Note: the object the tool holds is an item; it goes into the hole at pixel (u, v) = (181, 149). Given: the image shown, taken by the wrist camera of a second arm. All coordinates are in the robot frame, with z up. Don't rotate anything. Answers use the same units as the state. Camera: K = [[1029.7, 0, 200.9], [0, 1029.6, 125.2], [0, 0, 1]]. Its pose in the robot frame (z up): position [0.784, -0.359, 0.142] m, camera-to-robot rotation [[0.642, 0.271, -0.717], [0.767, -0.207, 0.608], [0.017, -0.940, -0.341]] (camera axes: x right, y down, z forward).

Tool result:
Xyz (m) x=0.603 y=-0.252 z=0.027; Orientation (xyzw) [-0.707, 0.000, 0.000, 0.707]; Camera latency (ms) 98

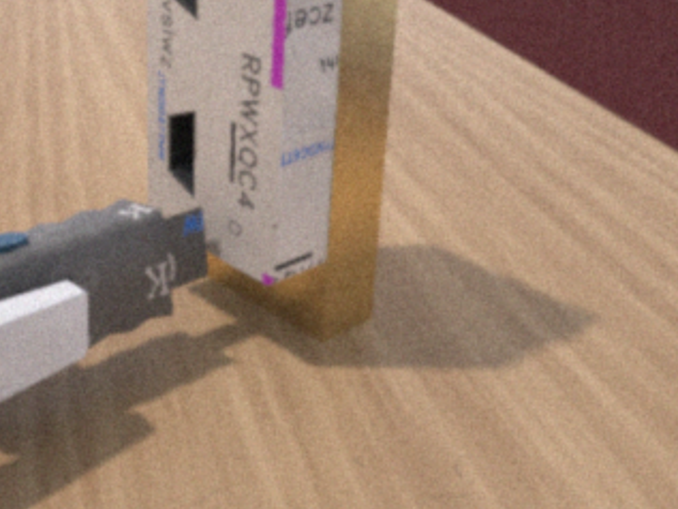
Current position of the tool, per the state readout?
x=0.603 y=-0.252 z=0.027
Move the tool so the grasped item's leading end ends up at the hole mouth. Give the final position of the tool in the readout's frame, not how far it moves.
x=0.592 y=-0.249 z=0.047
